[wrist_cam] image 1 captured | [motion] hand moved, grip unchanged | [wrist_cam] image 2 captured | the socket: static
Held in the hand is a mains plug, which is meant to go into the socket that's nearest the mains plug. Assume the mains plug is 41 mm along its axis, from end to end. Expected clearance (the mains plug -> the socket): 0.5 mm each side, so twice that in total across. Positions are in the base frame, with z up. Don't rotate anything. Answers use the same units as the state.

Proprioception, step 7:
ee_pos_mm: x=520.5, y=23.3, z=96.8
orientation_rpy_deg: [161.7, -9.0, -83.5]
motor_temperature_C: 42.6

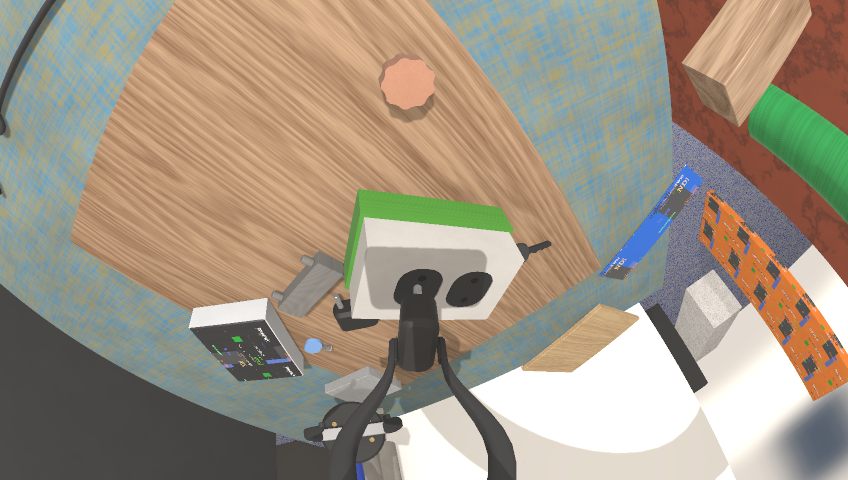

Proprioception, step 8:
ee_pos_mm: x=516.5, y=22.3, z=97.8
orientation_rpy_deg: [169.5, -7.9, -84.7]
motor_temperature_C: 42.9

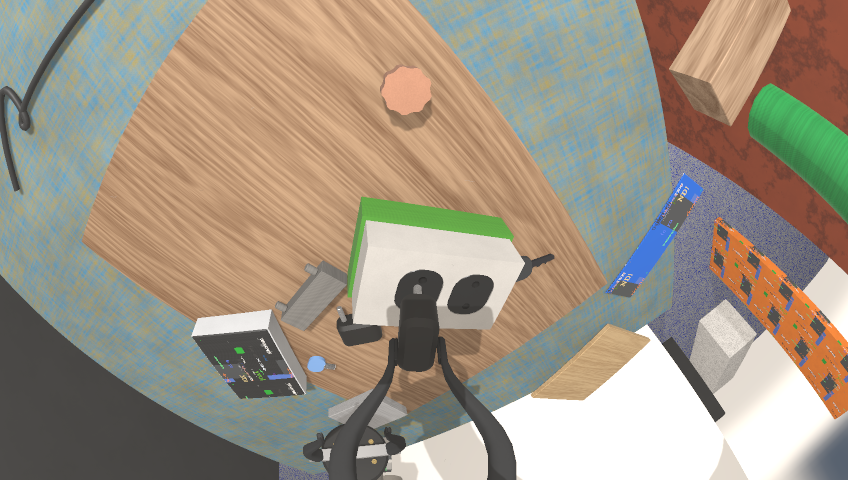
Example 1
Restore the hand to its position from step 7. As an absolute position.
x=520.5, y=23.3, z=96.8
